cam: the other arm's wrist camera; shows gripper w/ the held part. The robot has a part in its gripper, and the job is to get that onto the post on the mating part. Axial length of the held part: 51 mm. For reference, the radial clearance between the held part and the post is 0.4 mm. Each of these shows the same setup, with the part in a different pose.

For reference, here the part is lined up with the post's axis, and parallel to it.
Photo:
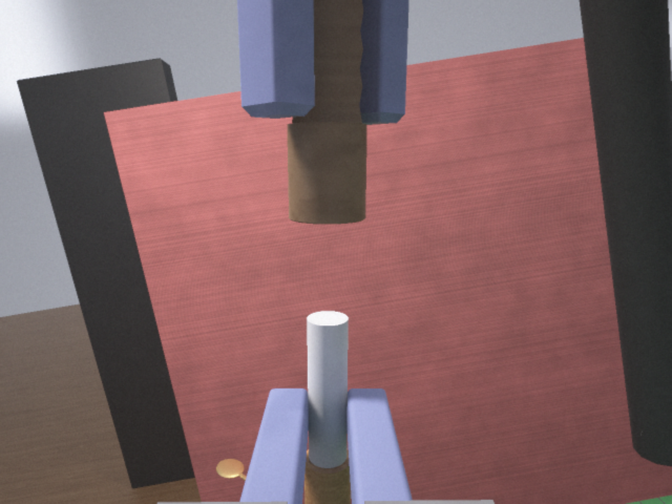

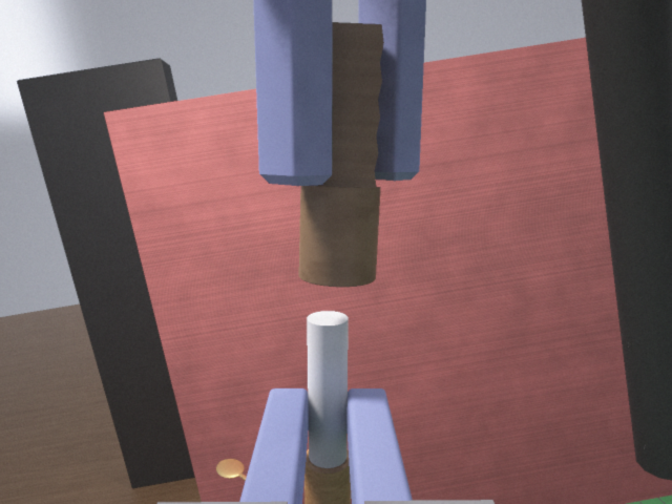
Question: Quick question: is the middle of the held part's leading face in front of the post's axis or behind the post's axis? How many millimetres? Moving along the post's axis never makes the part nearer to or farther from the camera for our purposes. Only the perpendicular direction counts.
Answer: 3.1 mm in front
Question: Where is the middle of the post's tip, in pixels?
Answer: (327, 318)
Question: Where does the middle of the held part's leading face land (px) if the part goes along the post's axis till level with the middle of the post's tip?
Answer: (337, 323)
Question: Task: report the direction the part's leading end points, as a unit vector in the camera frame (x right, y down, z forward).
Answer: [-0.04, 0.98, 0.18]

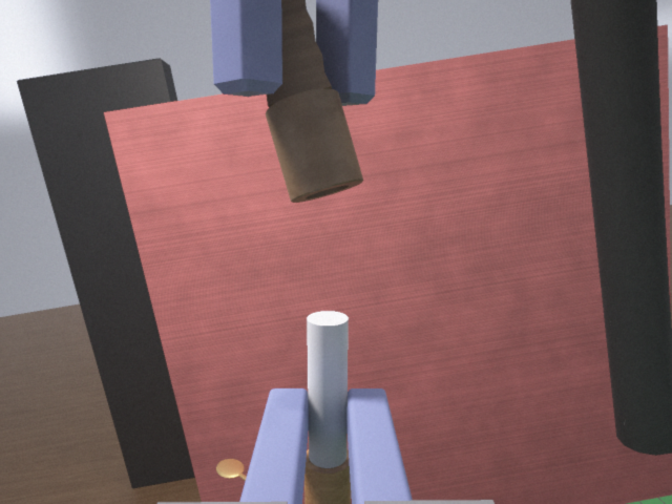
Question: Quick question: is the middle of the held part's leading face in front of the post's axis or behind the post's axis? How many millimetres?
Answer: 2.2 mm behind
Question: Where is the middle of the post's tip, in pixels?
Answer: (327, 318)
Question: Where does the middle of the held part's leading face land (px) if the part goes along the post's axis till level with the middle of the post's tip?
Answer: (327, 314)
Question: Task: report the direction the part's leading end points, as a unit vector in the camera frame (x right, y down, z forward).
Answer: [0.28, 0.96, 0.03]

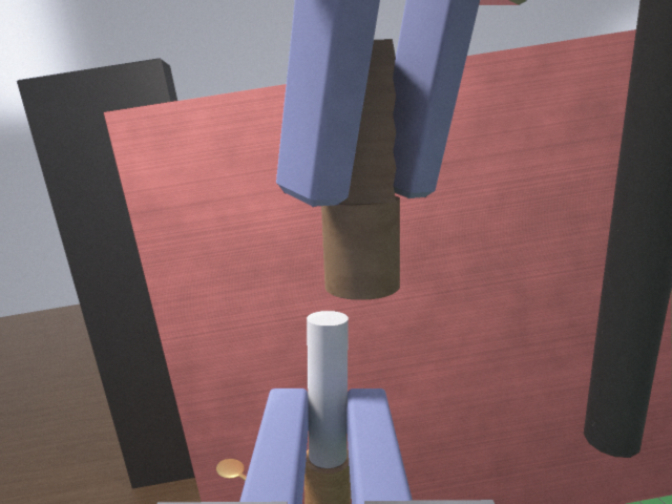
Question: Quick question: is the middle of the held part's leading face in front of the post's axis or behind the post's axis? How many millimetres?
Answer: 0.7 mm in front
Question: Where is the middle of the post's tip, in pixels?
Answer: (327, 318)
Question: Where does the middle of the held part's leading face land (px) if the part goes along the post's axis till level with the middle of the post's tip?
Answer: (361, 319)
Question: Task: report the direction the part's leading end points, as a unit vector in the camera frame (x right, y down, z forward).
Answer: [0.04, 0.97, 0.25]
